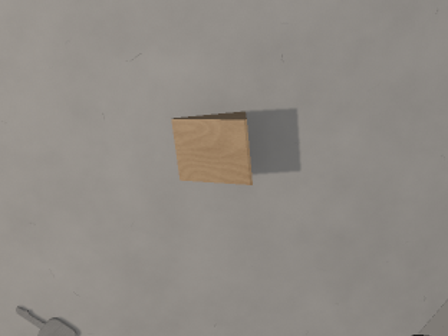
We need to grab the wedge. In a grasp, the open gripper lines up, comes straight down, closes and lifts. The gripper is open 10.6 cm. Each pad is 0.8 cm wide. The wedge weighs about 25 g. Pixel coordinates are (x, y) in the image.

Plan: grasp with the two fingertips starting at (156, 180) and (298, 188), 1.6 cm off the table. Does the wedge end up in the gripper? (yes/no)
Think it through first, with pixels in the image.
Way in: clear.
The fingers overlap it by 0.9 cm from their tips.
They meet a corner or a slope.
That's too steep for friction to hold.
Answer: no
